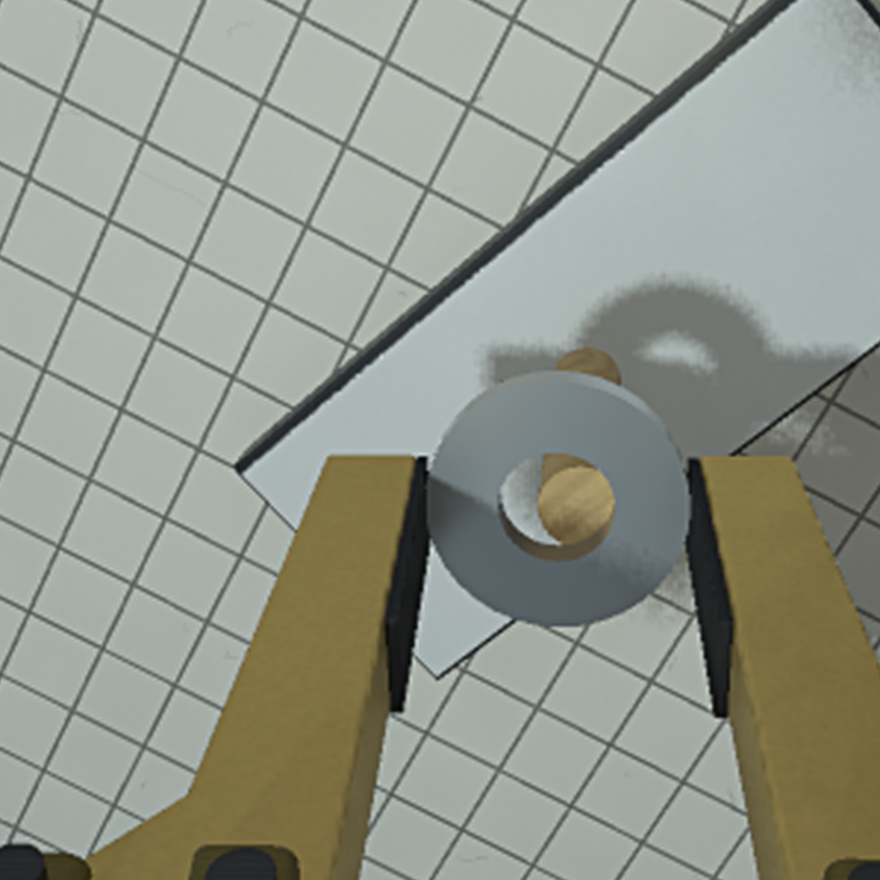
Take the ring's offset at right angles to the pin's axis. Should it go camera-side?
No.
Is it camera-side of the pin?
Yes.
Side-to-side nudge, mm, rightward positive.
3 mm
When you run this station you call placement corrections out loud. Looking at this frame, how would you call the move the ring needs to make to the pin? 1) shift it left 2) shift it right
2
